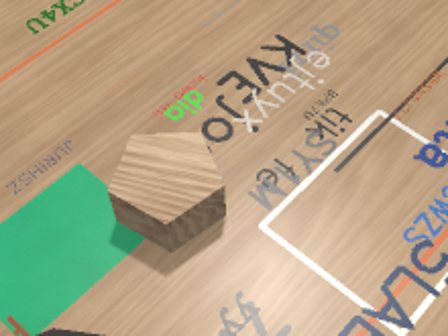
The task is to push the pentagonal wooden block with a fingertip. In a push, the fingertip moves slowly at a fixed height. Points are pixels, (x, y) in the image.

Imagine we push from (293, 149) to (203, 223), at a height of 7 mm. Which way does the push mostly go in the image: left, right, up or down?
left

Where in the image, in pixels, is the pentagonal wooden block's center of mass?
(168, 188)

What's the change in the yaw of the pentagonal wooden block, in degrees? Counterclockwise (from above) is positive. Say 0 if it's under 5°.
-27
